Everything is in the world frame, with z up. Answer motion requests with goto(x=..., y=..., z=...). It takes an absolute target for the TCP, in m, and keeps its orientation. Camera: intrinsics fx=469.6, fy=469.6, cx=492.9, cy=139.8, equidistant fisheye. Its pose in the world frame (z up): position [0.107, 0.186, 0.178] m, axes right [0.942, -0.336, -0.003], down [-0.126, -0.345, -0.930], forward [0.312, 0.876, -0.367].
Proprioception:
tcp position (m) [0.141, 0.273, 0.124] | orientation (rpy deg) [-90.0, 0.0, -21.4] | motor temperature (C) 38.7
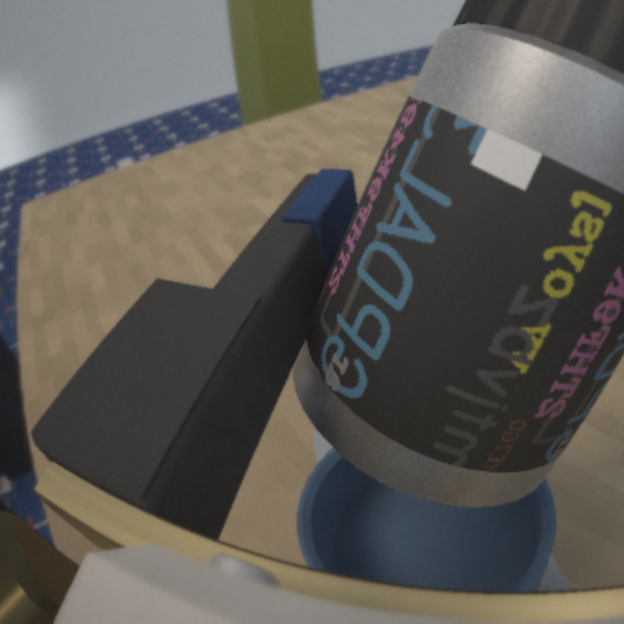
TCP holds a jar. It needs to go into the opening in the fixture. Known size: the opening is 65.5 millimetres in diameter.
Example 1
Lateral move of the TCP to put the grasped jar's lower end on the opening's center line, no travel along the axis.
goto(x=0.135, y=0.269, z=0.124)
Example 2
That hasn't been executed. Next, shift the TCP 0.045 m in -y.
goto(x=0.141, y=0.228, z=0.124)
